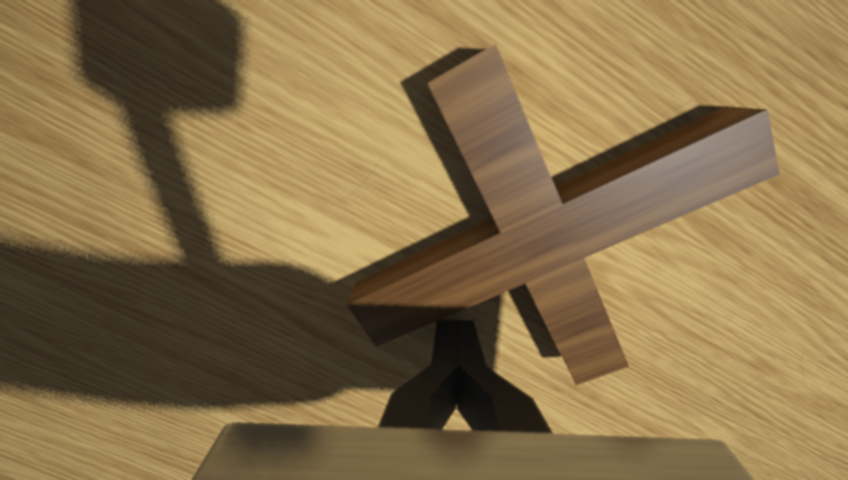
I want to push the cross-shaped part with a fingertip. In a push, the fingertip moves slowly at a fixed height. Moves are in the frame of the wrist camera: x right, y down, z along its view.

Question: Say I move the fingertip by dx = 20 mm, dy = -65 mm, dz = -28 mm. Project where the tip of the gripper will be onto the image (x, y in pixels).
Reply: (518, 176)

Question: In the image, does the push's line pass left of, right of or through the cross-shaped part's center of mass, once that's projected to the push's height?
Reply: Left of it

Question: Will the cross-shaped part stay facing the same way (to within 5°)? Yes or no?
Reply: No
